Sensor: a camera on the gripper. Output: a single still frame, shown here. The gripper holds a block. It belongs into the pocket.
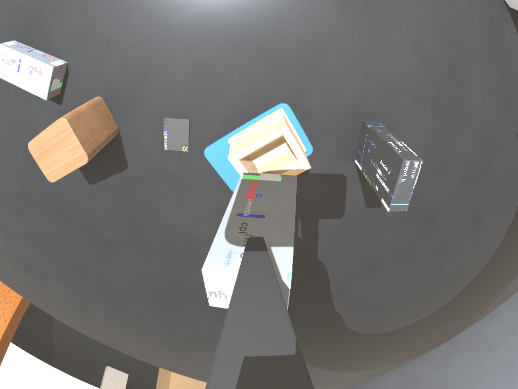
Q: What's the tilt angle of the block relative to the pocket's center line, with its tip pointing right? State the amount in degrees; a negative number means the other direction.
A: 9
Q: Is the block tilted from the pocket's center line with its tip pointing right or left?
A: Right
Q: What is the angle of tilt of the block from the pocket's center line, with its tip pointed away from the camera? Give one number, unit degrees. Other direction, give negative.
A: 3
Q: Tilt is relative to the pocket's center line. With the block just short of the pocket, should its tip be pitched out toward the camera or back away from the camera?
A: Out toward the camera
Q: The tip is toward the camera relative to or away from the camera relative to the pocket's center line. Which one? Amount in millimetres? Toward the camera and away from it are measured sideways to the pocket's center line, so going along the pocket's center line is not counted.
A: Toward, 3 mm
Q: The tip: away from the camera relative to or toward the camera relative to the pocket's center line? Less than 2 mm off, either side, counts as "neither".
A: Toward
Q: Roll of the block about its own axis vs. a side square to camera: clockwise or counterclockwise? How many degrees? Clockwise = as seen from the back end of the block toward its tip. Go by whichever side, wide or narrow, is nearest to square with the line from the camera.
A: Counterclockwise, 10 degrees
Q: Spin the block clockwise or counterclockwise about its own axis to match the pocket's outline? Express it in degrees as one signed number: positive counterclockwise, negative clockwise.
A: 31
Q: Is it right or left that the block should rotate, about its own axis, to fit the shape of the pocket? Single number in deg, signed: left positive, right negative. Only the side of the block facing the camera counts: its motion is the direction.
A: 31
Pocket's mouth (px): (270, 163)
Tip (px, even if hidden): (269, 189)
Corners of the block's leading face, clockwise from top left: (243, 172), (296, 175), (294, 206), (244, 203)
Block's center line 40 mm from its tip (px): (260, 228)
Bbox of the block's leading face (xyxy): [243, 172, 296, 206]
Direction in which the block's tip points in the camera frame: [0.14, -0.51, 0.85]
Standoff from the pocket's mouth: 43 mm
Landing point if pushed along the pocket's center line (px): (266, 159)
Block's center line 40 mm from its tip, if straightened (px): (273, 231)
